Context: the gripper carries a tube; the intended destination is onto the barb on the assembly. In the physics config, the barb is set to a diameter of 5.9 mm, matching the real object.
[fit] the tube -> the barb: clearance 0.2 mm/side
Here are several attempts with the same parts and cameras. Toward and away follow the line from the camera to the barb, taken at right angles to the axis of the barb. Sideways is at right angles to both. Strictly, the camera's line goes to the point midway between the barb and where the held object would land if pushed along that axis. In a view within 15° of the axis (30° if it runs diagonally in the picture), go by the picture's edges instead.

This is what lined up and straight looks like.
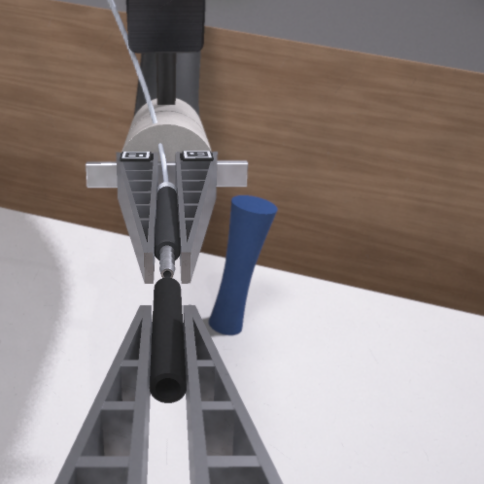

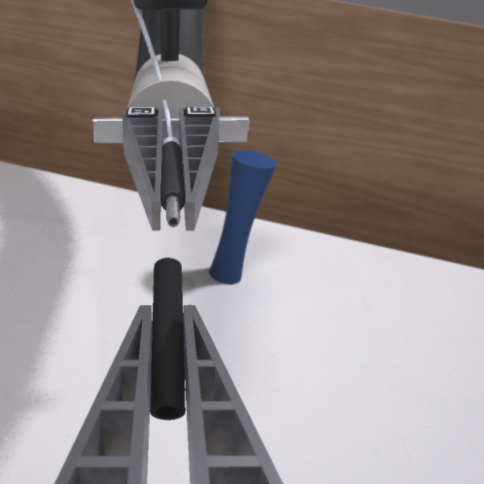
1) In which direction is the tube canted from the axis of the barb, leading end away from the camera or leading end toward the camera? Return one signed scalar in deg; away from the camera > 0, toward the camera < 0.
-18

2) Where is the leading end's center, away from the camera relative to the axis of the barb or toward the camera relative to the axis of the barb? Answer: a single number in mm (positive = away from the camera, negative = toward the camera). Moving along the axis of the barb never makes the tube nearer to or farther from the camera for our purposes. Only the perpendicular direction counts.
-0.9
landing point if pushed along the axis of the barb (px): (167, 220)

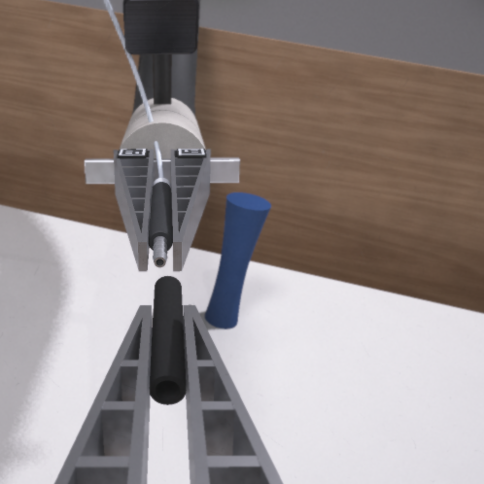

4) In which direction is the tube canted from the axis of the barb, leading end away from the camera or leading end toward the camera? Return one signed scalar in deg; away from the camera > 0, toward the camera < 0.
-1

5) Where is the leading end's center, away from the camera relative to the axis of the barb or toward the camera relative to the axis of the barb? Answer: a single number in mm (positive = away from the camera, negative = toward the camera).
-2.2
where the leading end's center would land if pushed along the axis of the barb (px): (167, 257)

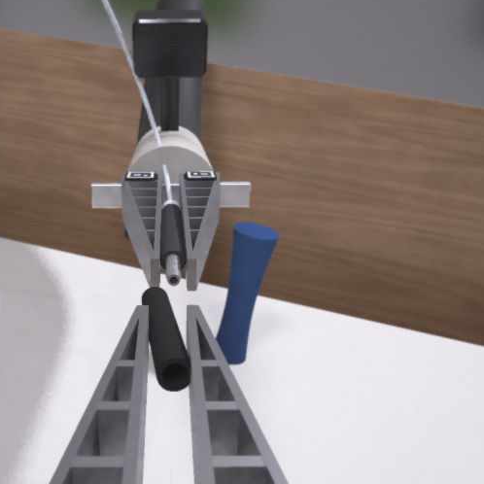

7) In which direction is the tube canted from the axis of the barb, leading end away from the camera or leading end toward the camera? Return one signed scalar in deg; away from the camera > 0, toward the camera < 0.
+4

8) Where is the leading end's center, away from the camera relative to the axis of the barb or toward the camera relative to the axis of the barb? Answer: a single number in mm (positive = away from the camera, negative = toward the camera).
+1.6
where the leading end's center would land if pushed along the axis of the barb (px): (155, 284)

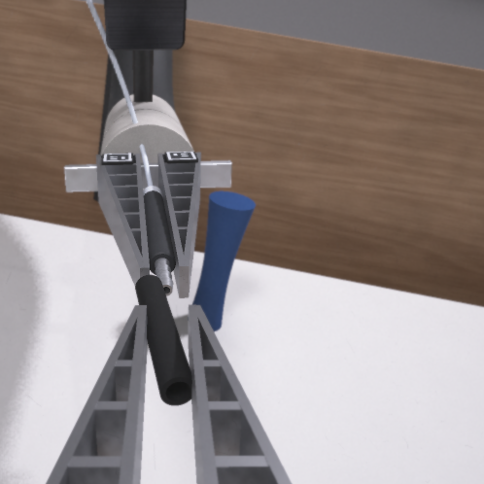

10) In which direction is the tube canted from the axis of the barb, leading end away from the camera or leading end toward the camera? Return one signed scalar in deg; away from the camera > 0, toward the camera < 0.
-2

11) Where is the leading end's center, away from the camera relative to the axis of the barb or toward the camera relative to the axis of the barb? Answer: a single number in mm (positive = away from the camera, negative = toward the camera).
-3.0
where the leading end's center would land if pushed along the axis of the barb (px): (148, 284)

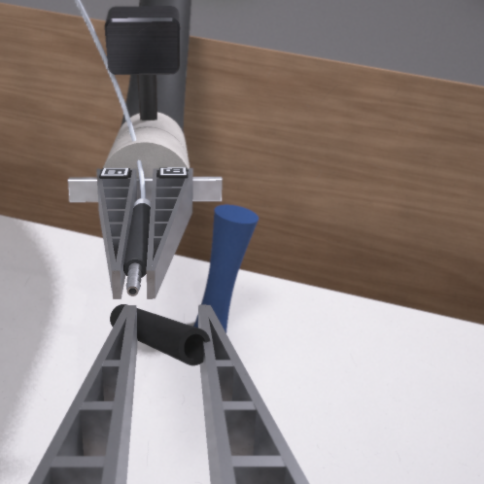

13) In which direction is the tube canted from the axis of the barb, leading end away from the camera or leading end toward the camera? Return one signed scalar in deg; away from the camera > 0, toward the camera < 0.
+27

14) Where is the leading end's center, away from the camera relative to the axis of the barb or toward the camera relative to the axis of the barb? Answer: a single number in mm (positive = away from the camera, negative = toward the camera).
-4.7
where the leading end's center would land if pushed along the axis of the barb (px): (128, 279)

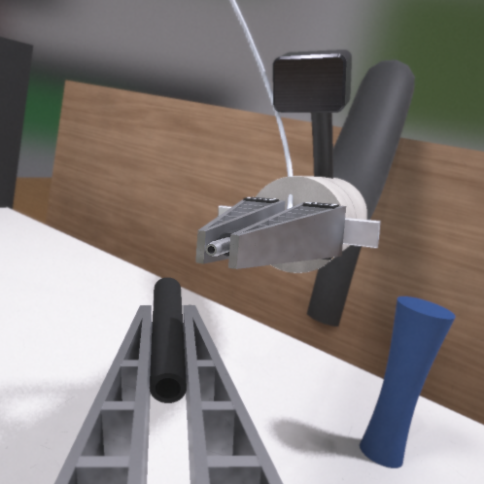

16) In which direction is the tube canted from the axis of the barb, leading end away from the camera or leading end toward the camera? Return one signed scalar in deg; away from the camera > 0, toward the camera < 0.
+19

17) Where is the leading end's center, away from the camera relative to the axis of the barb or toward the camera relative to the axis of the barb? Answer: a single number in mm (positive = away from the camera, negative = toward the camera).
+9.1
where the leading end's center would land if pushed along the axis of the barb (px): (197, 276)

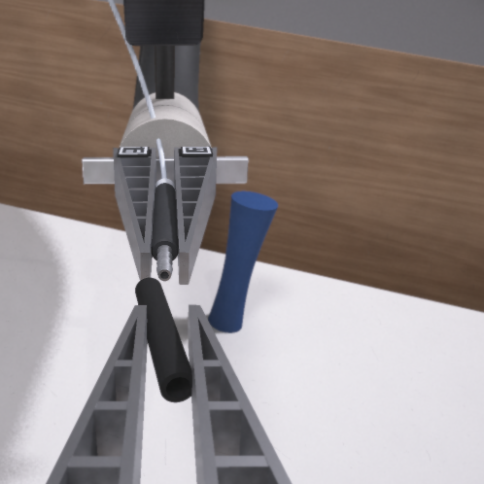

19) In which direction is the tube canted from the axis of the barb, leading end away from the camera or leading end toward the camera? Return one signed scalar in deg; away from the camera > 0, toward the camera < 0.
+1

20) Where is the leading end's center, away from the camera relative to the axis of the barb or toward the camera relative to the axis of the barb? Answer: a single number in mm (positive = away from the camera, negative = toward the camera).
+2.8
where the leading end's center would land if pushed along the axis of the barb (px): (148, 282)
